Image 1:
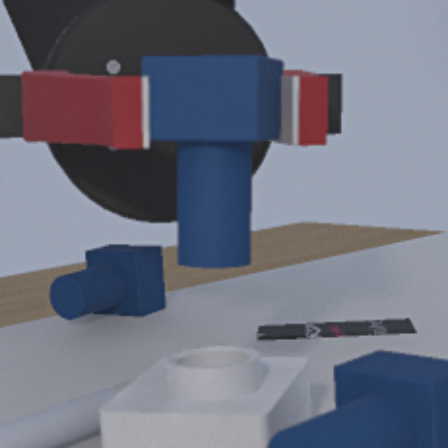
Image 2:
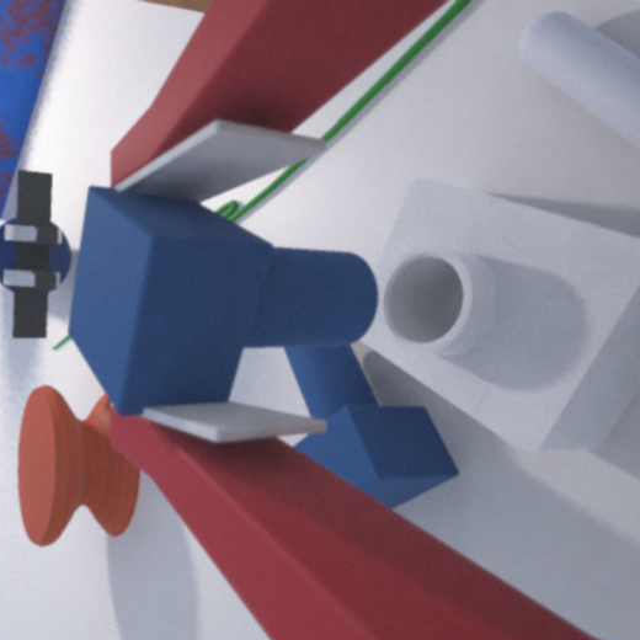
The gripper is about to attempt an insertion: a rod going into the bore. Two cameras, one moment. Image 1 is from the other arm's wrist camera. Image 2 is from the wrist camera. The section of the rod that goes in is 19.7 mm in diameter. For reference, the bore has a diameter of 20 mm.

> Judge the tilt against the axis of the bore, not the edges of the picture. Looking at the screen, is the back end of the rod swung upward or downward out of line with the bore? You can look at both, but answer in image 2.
downward
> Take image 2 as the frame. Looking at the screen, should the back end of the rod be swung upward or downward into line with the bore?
upward
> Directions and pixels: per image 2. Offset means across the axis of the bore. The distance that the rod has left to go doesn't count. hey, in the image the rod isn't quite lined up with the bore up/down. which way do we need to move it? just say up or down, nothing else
up
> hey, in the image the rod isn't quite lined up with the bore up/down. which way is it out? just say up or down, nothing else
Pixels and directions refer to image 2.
down
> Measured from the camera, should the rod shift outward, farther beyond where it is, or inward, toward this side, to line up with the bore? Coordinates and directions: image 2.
Outward
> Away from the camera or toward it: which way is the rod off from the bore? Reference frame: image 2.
toward
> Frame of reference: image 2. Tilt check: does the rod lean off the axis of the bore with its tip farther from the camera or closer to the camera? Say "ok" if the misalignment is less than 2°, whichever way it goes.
ok
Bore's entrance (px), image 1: (212, 356)
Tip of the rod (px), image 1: (214, 263)
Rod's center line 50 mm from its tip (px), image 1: (215, 71)
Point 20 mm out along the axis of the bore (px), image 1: (208, 283)
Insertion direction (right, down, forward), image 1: [0.07, 0.98, 0.18]
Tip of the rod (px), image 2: (340, 298)
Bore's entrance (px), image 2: (420, 299)
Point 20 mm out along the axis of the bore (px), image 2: (355, 291)
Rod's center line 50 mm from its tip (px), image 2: (120, 293)
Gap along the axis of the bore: 25.1 mm
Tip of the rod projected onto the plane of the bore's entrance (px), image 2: (424, 308)
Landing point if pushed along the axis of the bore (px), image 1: (219, 354)
